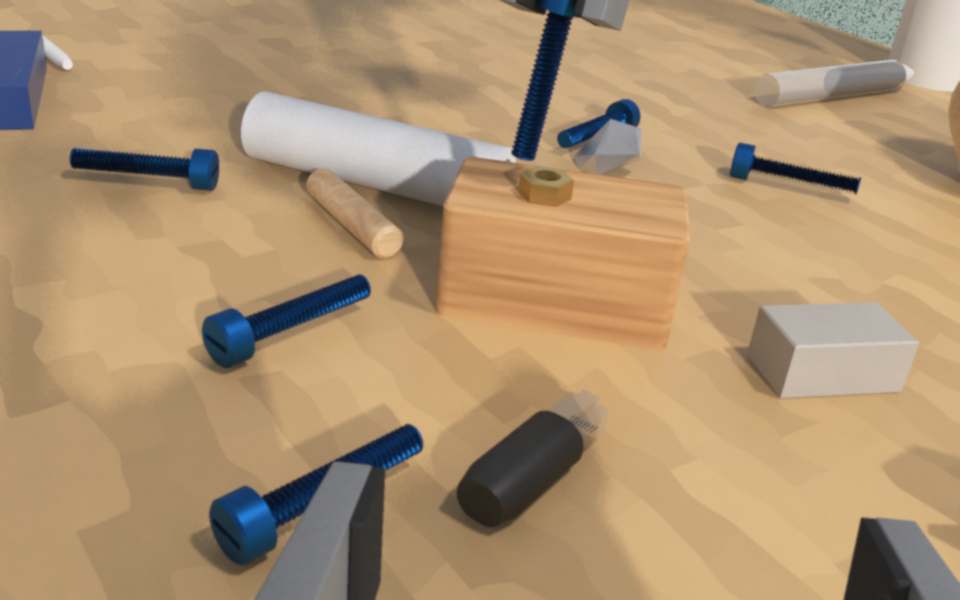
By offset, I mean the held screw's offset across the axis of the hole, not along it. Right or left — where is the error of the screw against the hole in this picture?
Left
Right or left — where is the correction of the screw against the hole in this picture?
Right
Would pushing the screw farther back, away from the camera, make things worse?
Yes
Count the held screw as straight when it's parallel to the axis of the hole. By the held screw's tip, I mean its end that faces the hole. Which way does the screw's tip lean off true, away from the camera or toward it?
Toward
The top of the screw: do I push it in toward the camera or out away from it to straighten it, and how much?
In toward the camera, 4 degrees
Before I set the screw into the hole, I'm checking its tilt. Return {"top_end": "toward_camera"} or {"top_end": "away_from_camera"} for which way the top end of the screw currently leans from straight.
{"top_end": "away_from_camera"}
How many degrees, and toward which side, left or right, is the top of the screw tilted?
8 degrees, right
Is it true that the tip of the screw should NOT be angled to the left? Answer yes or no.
yes
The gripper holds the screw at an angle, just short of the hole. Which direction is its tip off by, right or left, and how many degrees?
Left, 8 degrees
